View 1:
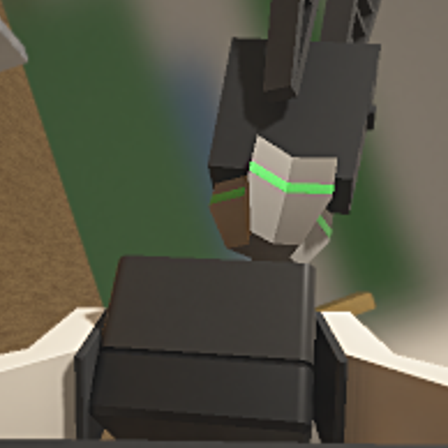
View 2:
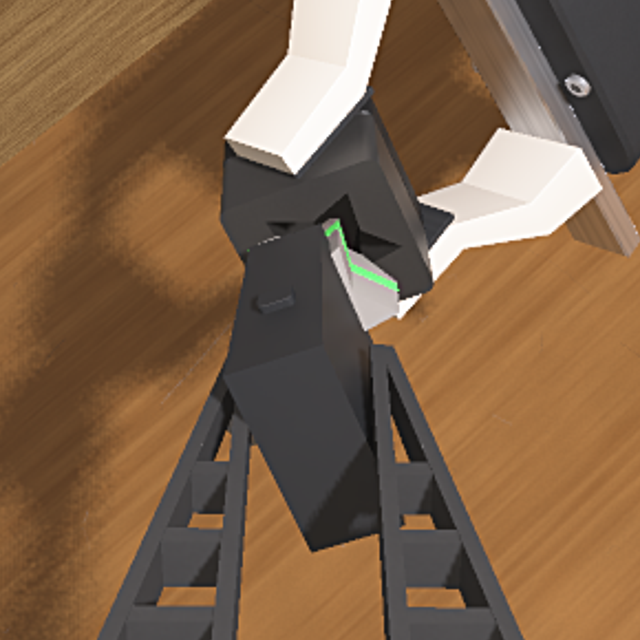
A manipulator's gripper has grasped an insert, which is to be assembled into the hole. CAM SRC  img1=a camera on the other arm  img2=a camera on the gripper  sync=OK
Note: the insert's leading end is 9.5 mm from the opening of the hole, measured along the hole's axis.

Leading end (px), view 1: (266, 253)
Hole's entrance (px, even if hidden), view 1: (223, 301)
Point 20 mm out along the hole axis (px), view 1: (234, 204)
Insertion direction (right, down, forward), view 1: [-0.11, 0.84, -0.53]
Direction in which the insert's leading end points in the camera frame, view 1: [-0.21, 0.84, -0.50]
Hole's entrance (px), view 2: (328, 252)
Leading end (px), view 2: (316, 256)
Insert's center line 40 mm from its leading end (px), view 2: (316, 415)
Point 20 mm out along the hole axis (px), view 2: (333, 329)
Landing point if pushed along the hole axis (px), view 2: (315, 222)
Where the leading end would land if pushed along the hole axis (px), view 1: (263, 302)
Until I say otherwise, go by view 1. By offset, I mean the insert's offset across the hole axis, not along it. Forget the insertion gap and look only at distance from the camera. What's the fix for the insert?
Move it away from the camera.
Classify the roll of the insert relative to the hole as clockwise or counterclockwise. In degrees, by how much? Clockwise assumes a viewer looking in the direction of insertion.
Clockwise, 1°
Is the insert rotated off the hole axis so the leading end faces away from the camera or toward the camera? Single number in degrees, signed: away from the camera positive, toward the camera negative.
1
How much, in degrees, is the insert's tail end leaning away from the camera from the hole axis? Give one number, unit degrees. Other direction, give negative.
-1
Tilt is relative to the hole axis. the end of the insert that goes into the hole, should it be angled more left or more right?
right
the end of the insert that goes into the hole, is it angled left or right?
left
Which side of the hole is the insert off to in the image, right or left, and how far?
Right, 7 mm
